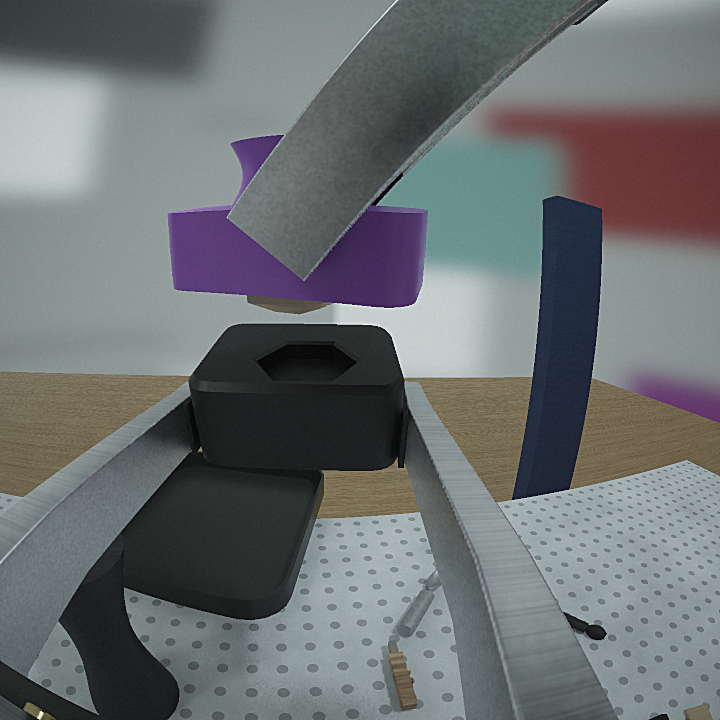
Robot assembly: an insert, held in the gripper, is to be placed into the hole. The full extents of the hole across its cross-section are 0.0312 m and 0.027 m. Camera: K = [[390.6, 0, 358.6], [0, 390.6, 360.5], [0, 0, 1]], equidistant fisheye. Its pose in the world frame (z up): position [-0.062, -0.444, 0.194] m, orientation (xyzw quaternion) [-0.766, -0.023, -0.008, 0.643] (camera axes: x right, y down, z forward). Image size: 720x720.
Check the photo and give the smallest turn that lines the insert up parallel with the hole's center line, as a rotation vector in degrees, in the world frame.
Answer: [0, 0, 0]

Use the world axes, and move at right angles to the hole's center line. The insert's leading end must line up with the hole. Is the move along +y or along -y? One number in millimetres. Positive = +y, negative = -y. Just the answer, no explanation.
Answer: 17.5

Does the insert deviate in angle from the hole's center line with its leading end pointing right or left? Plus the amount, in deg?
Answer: 0 degrees

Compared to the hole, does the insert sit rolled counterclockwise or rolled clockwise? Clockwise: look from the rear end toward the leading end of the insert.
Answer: Clockwise

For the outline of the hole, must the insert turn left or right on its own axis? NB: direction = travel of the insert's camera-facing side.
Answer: Right

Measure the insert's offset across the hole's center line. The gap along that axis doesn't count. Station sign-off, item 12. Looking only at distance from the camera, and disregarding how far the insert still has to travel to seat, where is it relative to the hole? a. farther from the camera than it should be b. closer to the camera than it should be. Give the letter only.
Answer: b

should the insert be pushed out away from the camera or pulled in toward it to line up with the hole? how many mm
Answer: pushed out away from the camera, 18.0 mm

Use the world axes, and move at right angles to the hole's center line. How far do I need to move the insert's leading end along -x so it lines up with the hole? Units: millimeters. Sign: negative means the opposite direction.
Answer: 0.8

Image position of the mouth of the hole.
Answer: (306, 358)

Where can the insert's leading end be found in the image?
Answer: (296, 306)

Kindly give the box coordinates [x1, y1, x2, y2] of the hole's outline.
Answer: [258, 341, 354, 379]

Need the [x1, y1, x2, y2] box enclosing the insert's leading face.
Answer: [274, 300, 318, 314]

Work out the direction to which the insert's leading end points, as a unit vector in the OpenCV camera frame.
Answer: [-0.03, 0.91, 0.42]

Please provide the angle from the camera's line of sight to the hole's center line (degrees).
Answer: 65 degrees

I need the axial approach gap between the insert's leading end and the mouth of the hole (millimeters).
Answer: 22.1 mm

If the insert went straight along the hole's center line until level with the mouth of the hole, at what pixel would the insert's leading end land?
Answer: (298, 387)
